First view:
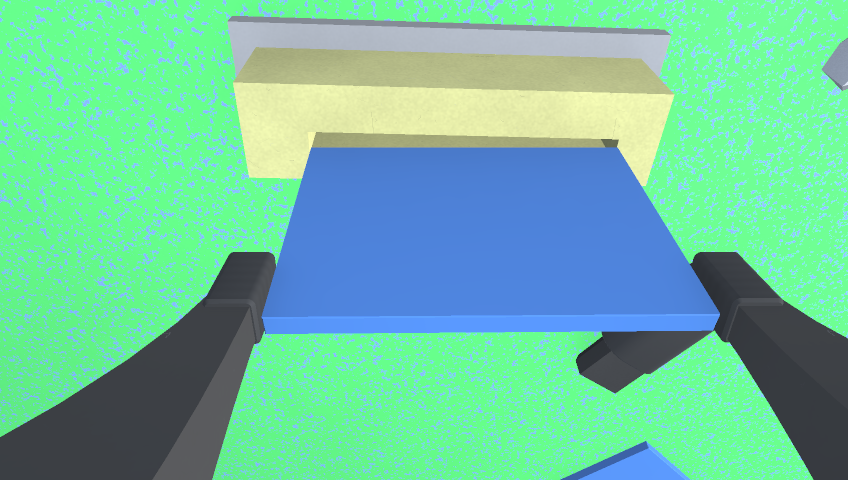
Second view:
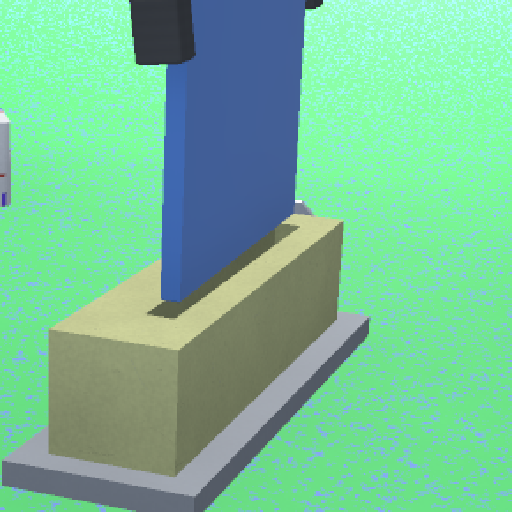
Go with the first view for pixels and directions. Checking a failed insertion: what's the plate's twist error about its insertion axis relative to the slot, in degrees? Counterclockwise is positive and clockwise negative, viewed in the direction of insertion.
2°
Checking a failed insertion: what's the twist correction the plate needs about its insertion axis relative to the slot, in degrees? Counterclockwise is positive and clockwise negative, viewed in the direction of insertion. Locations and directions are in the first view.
-2°
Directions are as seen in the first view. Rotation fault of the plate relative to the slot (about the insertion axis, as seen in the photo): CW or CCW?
CCW
